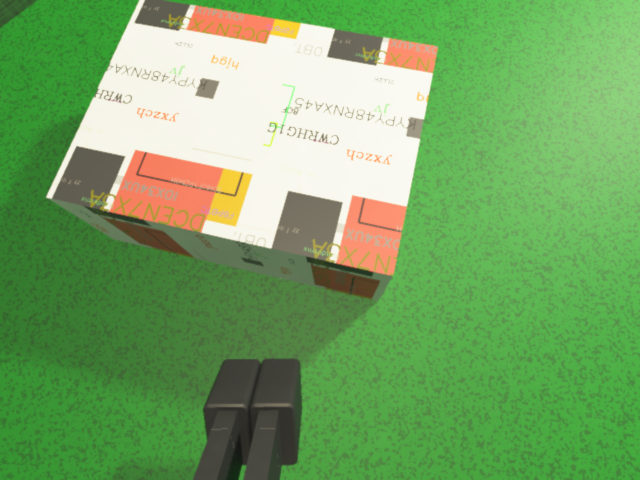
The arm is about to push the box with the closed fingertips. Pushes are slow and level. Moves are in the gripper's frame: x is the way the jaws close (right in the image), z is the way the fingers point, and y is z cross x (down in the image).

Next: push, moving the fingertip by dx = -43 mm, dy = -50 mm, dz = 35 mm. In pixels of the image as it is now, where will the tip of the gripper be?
[139, 193]

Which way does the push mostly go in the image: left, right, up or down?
up

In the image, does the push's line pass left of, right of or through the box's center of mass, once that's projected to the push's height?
Left of it

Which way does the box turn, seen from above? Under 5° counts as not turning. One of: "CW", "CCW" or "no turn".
CW

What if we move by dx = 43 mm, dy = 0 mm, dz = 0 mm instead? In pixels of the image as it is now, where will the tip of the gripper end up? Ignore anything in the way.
[414, 383]

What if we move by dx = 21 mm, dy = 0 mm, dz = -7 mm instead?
[338, 401]
